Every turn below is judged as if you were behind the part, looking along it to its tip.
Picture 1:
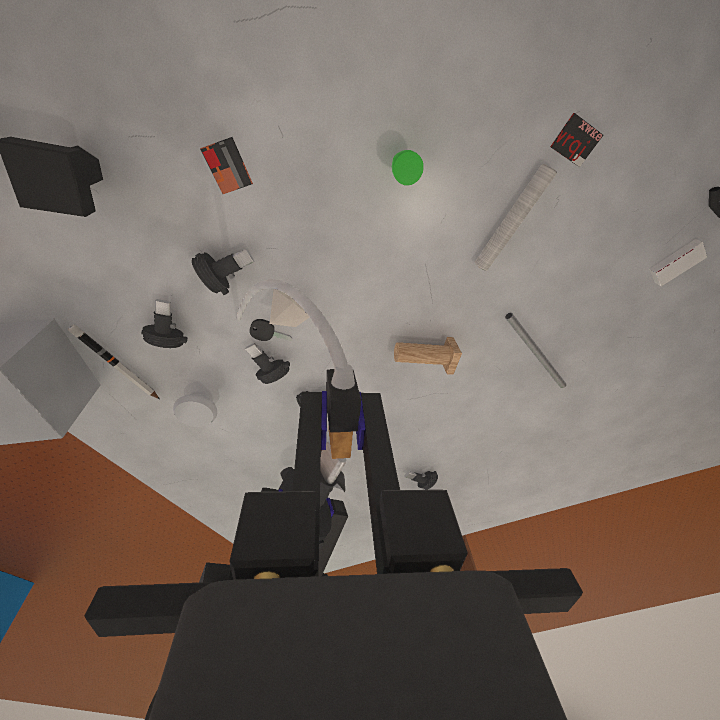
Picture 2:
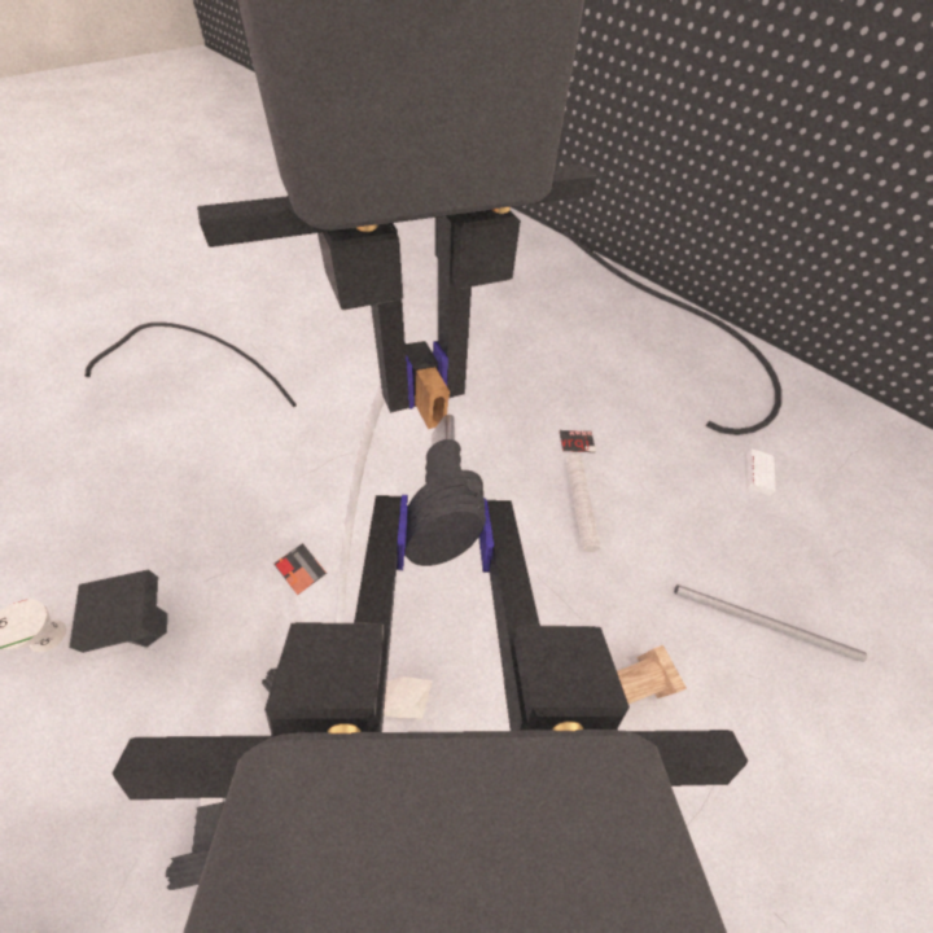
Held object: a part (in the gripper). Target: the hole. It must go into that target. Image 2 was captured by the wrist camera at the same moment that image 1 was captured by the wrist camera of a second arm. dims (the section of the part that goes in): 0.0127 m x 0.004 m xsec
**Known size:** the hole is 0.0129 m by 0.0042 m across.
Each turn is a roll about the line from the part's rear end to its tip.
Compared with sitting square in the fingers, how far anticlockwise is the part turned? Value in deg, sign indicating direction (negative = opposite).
-23
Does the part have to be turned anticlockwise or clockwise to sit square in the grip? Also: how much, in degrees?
anticlockwise, 23 degrees
